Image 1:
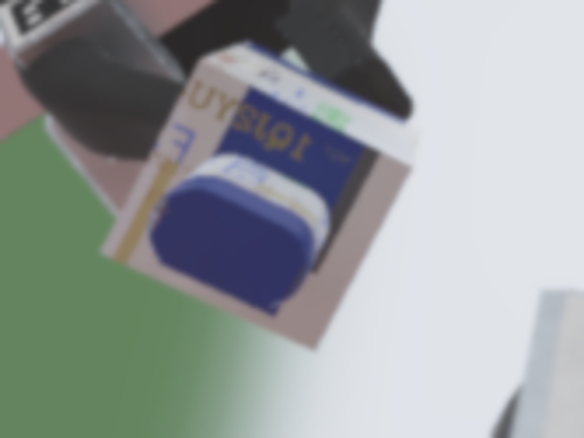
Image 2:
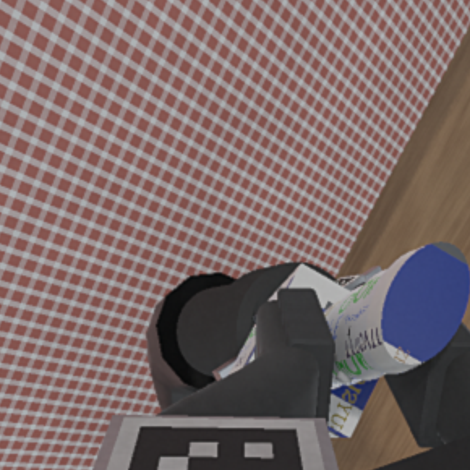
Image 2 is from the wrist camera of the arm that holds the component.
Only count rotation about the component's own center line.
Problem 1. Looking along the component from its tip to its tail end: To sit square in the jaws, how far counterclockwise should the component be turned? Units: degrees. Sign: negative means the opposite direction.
-27.1

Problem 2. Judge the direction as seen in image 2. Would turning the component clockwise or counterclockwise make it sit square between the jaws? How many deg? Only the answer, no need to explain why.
counterclockwise, 27.1°

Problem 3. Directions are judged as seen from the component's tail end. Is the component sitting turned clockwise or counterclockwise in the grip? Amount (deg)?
clockwise, 27.1°

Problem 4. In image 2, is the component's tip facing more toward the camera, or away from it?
away

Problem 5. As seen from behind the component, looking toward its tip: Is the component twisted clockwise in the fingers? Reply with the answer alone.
yes
